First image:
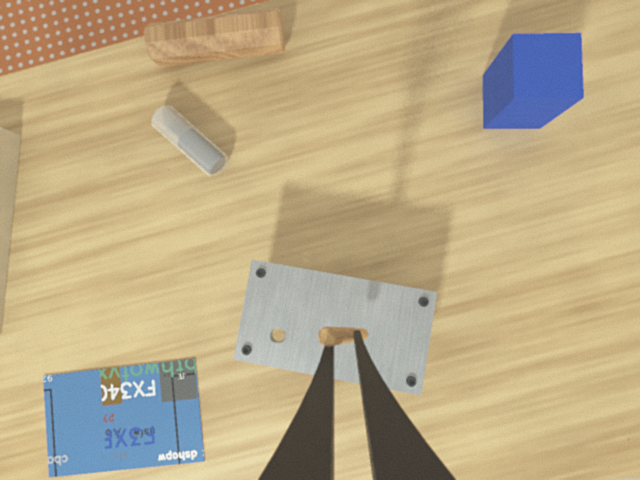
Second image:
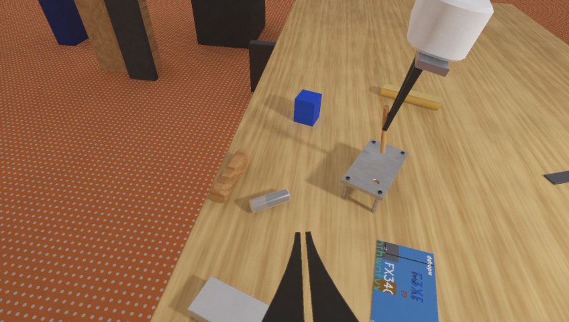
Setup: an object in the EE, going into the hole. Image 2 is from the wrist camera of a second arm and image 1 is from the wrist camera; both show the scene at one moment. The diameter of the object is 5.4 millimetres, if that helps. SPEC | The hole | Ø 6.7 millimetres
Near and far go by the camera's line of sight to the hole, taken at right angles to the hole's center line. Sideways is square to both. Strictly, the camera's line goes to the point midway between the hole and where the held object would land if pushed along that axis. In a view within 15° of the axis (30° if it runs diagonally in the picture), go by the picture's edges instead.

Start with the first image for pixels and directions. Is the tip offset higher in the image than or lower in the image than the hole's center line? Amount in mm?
higher, 2.6 mm
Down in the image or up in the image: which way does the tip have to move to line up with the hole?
down
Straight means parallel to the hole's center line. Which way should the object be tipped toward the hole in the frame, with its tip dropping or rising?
rising
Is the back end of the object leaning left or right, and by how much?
Left, 12°
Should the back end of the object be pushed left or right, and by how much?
Right, 12°
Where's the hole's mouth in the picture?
[277, 335]
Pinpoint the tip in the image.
[362, 334]
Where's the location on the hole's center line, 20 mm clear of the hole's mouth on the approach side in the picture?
[270, 343]
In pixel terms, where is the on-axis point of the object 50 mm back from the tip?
[339, 335]
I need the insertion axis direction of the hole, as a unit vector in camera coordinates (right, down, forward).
[0.05, 0.08, 1.00]
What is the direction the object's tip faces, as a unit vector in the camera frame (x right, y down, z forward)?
[0.25, 0.22, 0.94]
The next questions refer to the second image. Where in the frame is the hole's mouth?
[376, 181]
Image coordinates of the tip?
[382, 152]
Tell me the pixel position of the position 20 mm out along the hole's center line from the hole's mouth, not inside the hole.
[380, 168]
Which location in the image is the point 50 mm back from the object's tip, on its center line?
[385, 119]
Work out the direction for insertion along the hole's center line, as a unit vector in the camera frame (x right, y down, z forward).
[-0.03, 0.74, 0.67]
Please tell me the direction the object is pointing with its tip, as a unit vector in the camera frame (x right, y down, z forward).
[0.18, 0.64, 0.75]
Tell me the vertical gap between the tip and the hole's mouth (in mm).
11.1 mm
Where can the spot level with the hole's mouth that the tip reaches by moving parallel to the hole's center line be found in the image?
[380, 159]
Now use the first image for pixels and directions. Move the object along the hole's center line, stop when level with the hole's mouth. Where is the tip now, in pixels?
[361, 330]
